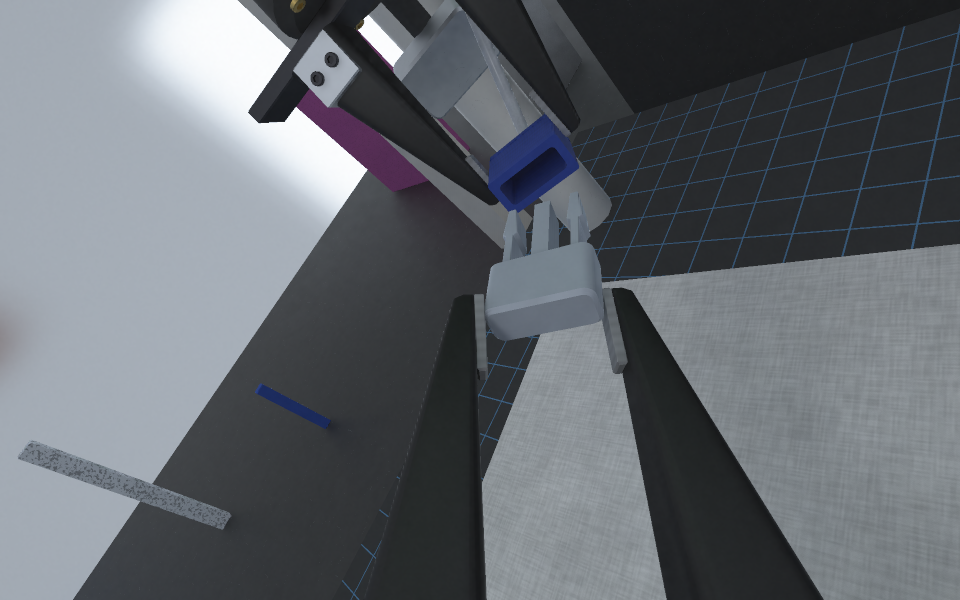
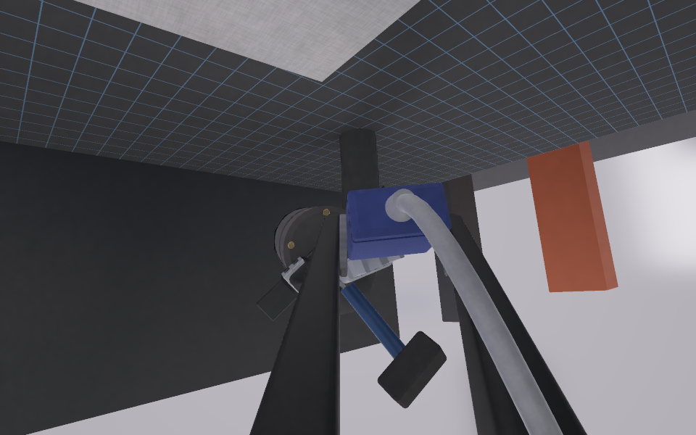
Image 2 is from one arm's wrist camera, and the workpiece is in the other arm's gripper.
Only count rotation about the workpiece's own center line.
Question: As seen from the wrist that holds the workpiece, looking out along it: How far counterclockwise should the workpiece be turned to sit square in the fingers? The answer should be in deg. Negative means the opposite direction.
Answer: -22

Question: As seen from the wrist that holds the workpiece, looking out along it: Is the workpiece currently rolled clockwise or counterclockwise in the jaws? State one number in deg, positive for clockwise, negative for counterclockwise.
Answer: -22

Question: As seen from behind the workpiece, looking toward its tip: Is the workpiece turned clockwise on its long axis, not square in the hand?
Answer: no

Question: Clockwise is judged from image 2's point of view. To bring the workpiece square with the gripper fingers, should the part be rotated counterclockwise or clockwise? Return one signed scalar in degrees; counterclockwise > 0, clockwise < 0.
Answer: 22

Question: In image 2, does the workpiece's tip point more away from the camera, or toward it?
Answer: toward

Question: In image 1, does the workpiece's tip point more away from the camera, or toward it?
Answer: away
